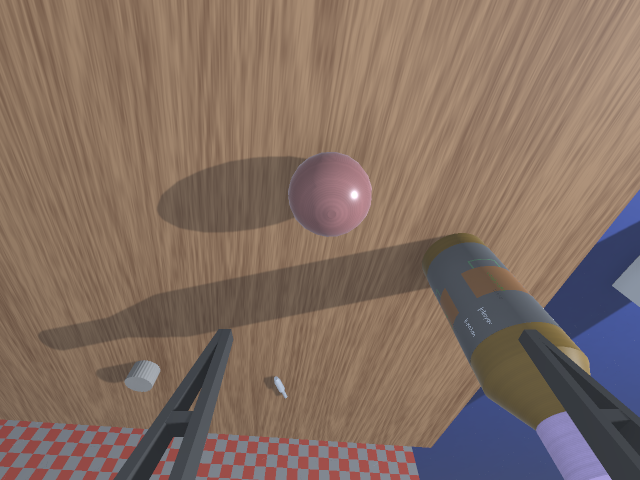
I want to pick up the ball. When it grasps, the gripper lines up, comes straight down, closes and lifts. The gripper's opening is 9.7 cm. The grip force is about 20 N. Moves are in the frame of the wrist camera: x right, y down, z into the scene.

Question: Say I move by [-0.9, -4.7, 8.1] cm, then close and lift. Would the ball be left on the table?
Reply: Yes.

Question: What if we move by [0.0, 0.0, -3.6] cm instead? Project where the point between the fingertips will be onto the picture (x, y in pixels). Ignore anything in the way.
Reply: [412, 390]

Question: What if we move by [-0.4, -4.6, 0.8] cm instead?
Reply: [363, 199]
